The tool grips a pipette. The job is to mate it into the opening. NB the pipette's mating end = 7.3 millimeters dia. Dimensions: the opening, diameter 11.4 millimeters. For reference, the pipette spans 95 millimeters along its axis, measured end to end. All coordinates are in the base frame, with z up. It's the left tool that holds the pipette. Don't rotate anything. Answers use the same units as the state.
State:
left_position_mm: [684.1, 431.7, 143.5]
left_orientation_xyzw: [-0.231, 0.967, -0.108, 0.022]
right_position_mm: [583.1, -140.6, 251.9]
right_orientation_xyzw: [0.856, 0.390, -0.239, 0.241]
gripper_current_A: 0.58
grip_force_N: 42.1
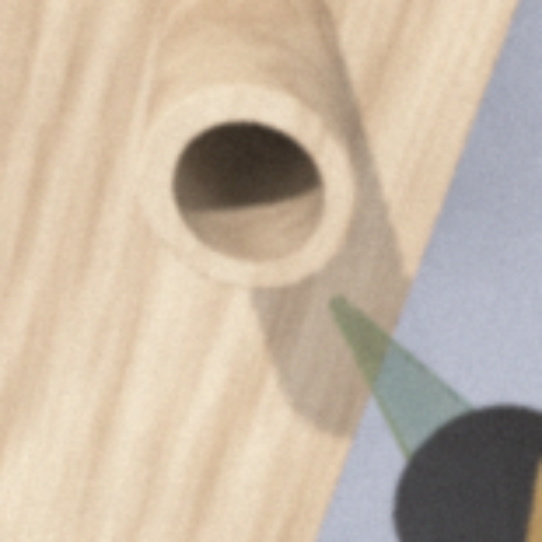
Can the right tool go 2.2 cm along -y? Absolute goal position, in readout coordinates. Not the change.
[583.1, -162.6, 251.9]
